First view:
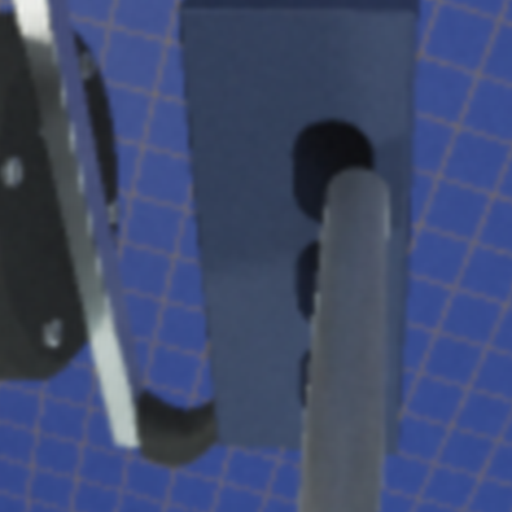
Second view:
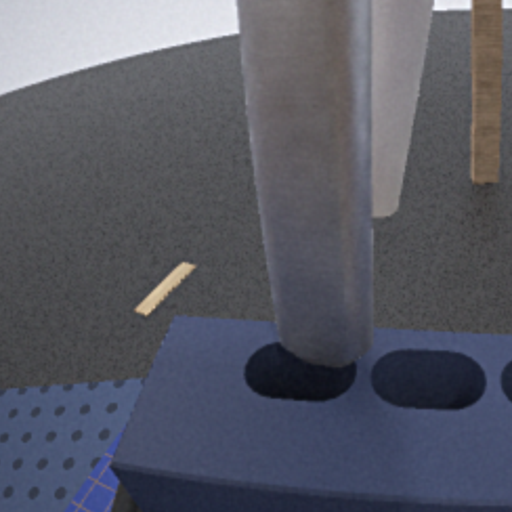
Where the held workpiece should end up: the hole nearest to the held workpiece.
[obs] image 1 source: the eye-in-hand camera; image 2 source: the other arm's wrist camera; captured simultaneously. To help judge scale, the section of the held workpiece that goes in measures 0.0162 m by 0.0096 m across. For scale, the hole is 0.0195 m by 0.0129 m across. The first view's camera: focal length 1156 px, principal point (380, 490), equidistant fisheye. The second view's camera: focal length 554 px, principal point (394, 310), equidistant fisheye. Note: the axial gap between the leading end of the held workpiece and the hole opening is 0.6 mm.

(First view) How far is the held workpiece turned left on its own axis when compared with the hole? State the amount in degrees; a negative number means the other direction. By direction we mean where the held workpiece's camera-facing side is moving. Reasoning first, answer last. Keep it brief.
Across its leading end, its midline runs from (338, 198) to (374, 202)
Matched to the hole, that would run from (337, 199) to (374, 200)
So it's rolled about 6° right
=> -6
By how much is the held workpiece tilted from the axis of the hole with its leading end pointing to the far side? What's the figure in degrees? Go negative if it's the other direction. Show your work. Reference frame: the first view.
If it were straight, the held workpiece would be seen about 32° from end-on
It's seen about 31° from end-on
Its tail end leans 32 - 31 = 1° to the near side, so its leading end points to the far side
=> 1
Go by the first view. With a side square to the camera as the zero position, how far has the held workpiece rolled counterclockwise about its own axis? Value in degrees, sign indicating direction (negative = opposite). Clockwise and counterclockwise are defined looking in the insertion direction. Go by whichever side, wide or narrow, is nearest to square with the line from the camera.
-3
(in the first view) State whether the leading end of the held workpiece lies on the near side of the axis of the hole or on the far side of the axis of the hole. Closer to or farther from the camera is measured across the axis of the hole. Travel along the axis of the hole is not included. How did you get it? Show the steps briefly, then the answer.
The first view: leading end at (356, 200), hole at (333, 173)
The second view: leading end at (327, 353), hole at (299, 370)
Let g be the gap along the axis, d the offset away from the first view's camera, and s the offset to the right in the first view
s ≈ 4.2 mm
In the first view it looks 3.5 mm out along the axis: 0.51 g + 0.86 d - 0.02 s = 3.5
In the second view it looks 2.0 mm out along the axis: 0.66 g - 0.33 d + 0.68 s = 2.0
Solving: g = 0.6 mm, d = 3.8 mm
=> Far side
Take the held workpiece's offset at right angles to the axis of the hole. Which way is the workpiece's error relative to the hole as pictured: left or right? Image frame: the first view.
Right
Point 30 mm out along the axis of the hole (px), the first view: (313, 283)
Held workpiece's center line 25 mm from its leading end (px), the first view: (350, 291)
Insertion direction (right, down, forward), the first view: [0.06, -0.71, 0.70]
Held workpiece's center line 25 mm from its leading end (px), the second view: (316, 229)
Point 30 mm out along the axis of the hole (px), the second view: (276, 222)
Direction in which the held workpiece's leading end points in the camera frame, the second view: [-0.02, 0.76, 0.65]
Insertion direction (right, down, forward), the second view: [-0.01, 0.73, 0.69]
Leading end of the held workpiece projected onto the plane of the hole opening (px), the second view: (327, 355)
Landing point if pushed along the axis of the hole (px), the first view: (356, 198)
